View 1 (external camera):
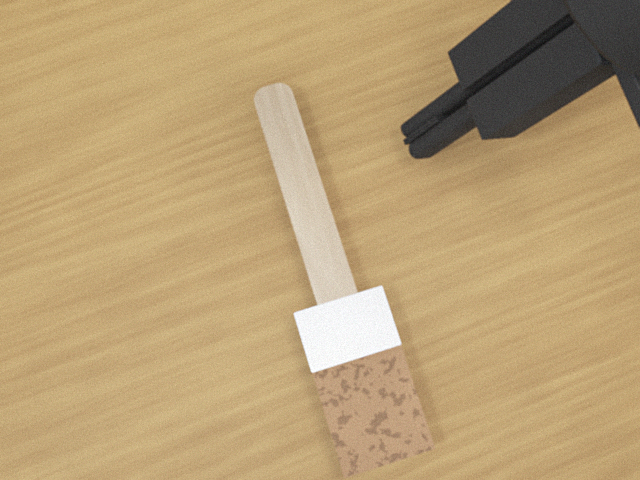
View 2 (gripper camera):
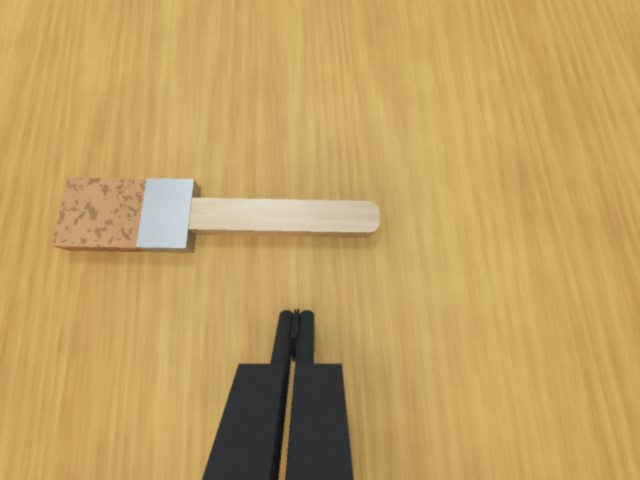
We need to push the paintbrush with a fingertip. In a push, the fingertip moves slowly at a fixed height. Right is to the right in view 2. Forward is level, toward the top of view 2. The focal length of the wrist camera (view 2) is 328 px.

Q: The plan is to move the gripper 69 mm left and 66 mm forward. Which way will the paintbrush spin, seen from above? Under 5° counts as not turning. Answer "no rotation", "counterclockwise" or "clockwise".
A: no rotation
